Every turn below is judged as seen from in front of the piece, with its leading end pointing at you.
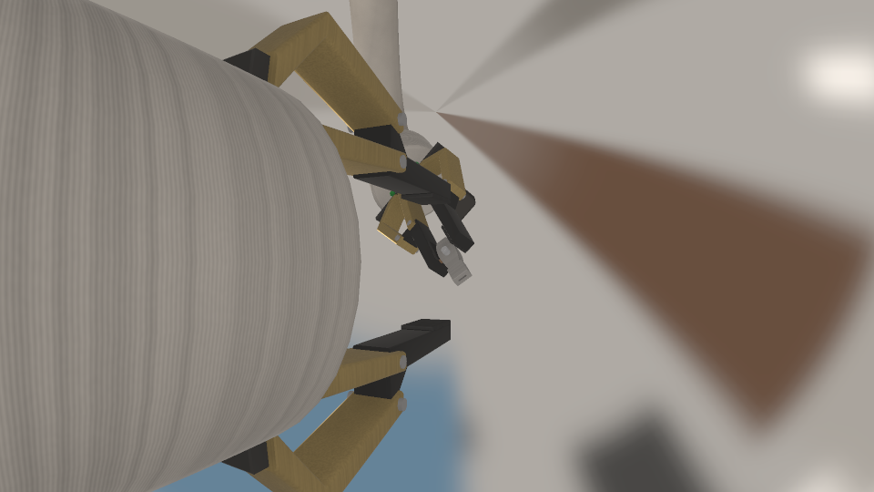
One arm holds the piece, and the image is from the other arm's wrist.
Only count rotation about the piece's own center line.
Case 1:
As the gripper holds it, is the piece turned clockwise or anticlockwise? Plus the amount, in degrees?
14 deg clockwise
